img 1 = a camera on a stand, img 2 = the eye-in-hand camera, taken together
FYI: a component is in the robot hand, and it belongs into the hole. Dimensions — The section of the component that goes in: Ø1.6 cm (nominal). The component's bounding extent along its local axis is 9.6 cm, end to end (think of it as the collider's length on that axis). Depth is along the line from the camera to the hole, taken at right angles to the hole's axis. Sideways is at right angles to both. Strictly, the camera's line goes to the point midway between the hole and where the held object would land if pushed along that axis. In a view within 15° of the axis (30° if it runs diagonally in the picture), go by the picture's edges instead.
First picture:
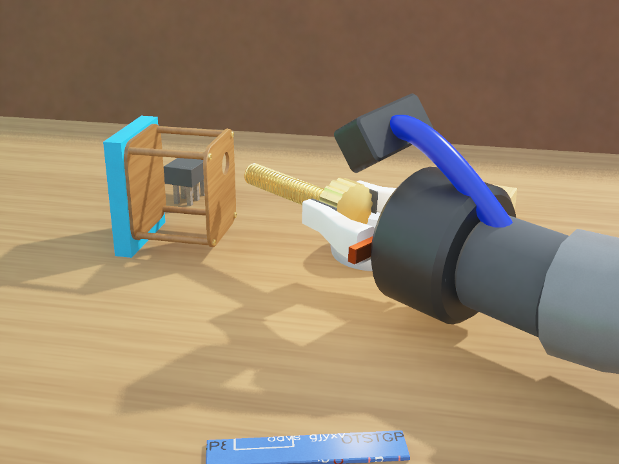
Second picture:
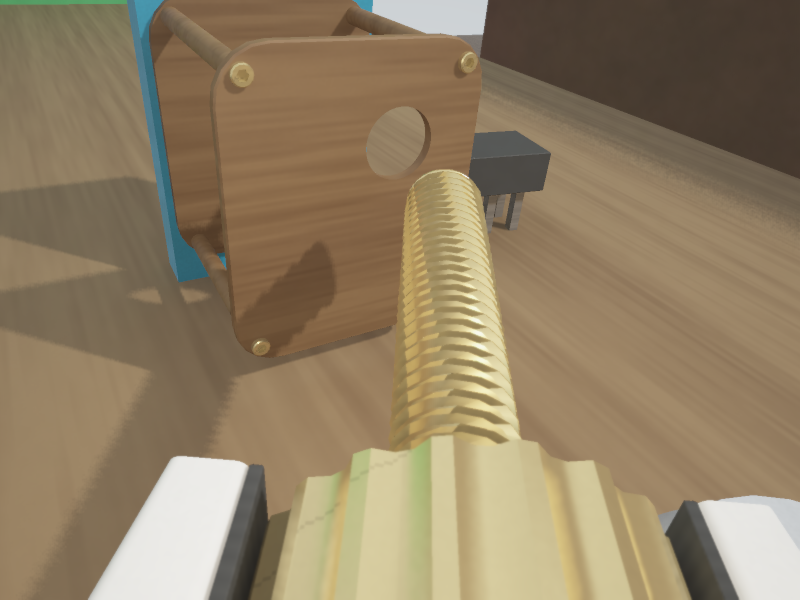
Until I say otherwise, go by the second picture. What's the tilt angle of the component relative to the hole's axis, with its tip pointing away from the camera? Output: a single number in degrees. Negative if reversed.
26
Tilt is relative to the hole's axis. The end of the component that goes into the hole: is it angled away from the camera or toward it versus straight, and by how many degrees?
Away from the camera, 26°
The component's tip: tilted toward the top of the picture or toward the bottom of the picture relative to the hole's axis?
Up
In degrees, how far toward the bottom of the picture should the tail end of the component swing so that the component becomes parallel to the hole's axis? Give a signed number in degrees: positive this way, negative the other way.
-19
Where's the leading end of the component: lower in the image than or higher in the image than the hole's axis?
Lower
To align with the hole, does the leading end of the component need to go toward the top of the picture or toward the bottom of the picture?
Up
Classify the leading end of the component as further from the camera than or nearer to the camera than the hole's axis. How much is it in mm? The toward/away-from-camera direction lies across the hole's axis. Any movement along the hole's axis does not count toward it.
Further, 3.5 mm
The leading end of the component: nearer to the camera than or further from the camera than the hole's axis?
Further
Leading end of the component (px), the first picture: (252, 173)
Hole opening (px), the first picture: (225, 163)
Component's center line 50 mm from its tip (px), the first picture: (302, 192)
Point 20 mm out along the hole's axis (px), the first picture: (252, 165)
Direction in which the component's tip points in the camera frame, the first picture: [-0.72, -0.31, 0.62]
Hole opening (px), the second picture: (399, 144)
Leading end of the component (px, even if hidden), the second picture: (443, 202)
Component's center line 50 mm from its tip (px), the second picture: (451, 362)
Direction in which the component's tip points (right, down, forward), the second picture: [0.04, -0.58, 0.82]
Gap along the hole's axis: 19.2 mm
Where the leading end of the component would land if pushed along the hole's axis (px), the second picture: (397, 169)
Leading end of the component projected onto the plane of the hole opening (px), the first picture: (226, 171)
